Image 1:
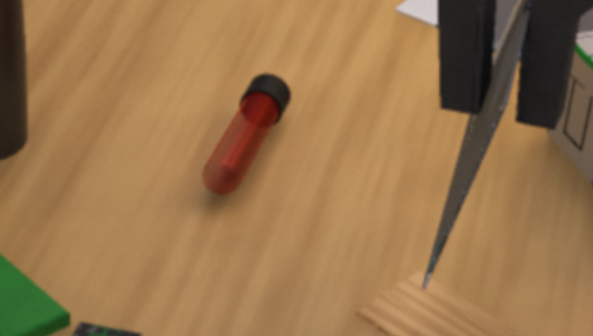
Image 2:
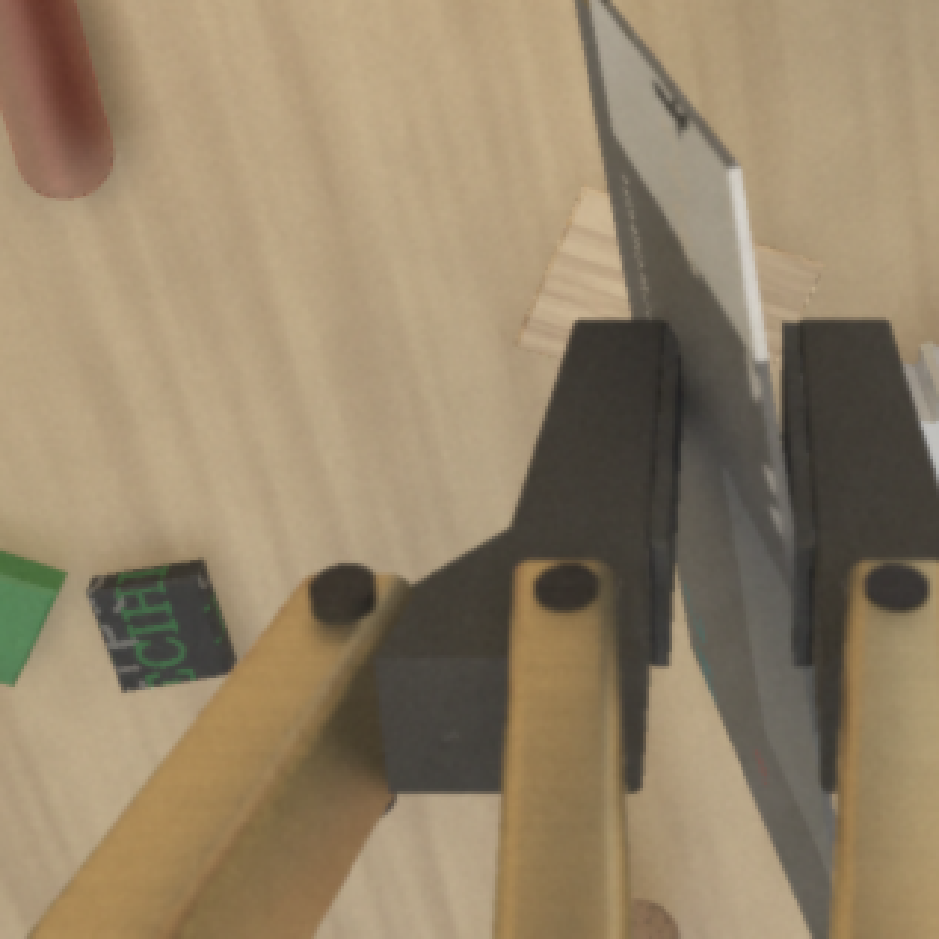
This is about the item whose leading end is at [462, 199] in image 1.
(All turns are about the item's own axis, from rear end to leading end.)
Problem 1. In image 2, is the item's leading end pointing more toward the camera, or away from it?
Away
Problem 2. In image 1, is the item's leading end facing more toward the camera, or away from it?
Toward
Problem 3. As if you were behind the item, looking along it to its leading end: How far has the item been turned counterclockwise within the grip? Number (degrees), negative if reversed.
17
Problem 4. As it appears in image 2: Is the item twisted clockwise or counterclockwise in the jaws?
Counterclockwise
